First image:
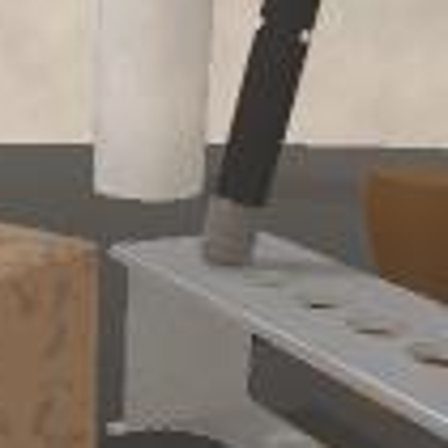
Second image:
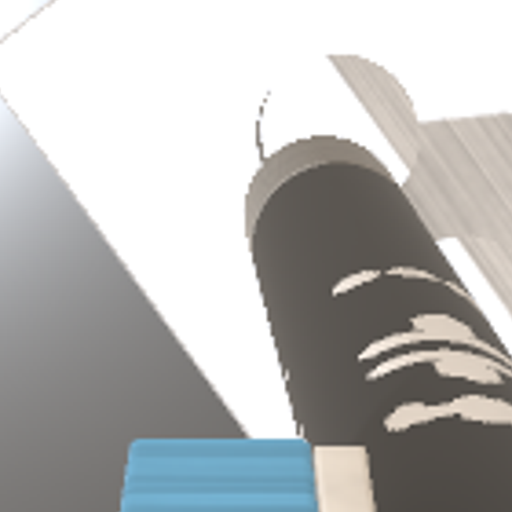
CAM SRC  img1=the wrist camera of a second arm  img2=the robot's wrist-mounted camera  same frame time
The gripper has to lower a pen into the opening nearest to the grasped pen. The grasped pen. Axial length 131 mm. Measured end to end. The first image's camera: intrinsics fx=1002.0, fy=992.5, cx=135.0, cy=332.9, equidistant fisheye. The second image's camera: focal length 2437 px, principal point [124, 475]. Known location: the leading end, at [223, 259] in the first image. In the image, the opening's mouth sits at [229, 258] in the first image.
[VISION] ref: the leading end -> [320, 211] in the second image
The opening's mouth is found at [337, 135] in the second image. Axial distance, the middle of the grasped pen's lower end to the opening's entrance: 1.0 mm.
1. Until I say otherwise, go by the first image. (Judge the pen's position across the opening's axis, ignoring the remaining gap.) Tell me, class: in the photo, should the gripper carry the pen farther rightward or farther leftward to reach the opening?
It should carry it farther rightward.
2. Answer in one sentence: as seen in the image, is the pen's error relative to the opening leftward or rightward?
Its error is leftward.
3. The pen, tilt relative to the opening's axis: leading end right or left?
Left
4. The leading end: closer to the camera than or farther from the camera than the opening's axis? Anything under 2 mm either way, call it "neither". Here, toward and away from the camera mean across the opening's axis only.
Closer
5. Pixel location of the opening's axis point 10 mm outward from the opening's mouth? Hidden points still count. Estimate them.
[232, 211]
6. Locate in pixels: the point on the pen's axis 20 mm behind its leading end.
[248, 165]
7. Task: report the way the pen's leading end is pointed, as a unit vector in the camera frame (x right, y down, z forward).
[-0.22, 0.91, 0.36]
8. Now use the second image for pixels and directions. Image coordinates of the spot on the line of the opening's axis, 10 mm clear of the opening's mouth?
[319, 157]
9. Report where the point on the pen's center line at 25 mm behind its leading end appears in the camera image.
[353, 285]
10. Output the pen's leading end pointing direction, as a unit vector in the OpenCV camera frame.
[0.00, -0.28, 0.96]
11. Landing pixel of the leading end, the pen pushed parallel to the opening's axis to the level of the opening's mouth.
[322, 209]
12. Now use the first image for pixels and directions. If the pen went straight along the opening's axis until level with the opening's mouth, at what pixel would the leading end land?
[223, 264]
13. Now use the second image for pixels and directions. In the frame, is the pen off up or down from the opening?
down
